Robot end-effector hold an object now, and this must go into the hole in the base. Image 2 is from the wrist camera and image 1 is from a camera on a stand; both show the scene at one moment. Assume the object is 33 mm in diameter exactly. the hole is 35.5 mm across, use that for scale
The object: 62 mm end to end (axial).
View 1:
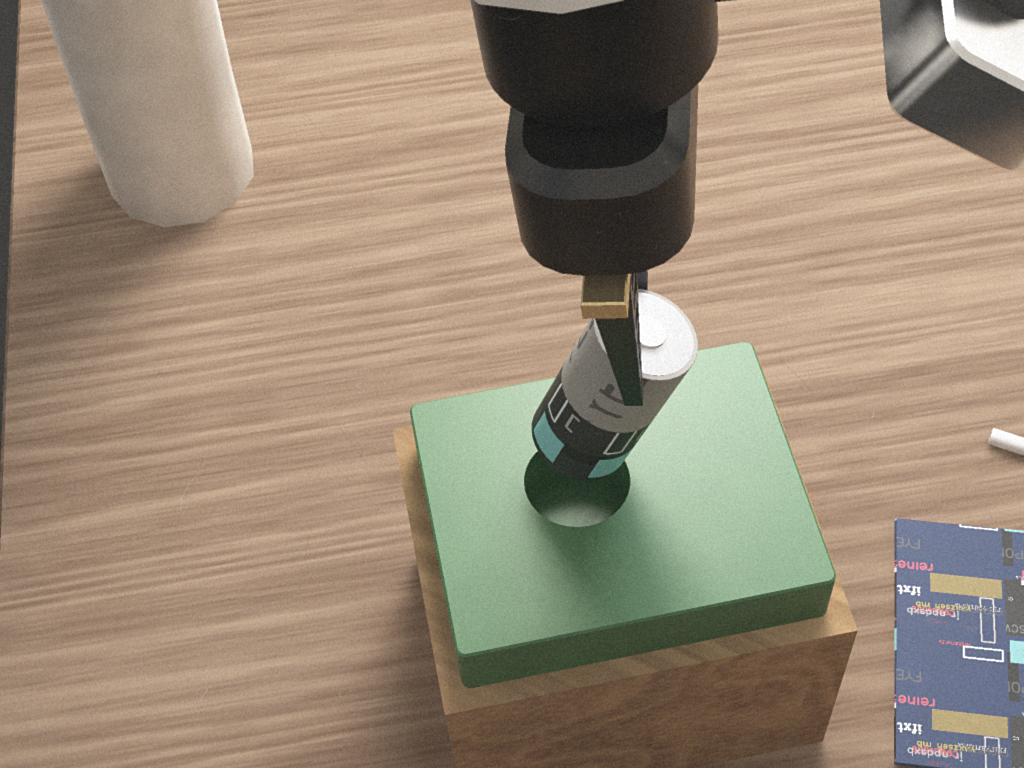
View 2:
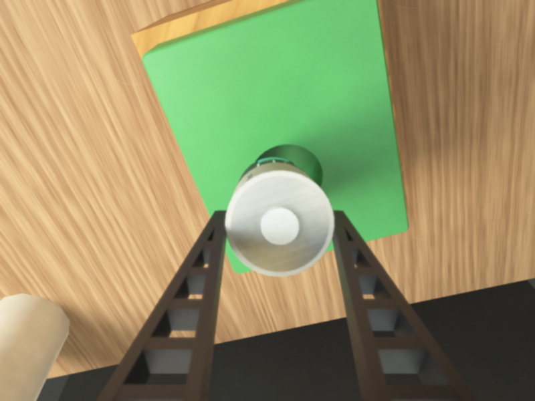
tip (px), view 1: (578, 437)
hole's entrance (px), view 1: (577, 480)
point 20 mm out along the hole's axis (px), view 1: (576, 448)
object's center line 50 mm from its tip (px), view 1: (633, 353)
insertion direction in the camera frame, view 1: [0.05, 0.57, 0.82]
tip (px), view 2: (273, 193)
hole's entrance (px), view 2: (286, 178)
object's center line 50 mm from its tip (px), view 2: (278, 217)
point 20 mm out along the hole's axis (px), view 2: (289, 198)
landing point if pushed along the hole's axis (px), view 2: (271, 178)
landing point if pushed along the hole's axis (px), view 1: (579, 462)

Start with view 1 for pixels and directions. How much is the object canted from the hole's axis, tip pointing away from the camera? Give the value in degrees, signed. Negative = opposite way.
1

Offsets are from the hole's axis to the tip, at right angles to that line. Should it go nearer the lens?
Yes

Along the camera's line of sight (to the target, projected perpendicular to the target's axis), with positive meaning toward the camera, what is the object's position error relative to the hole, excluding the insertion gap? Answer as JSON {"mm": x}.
{"mm": -7}

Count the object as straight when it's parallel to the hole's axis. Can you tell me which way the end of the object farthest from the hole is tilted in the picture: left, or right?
Right

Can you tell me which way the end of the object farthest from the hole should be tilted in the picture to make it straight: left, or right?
Left

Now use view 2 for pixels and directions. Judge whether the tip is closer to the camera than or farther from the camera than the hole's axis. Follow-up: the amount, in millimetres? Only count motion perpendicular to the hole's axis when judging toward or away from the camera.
closer, 1 mm

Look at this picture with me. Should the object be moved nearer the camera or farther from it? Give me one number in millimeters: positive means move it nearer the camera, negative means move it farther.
-1 mm

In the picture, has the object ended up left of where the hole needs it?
Yes
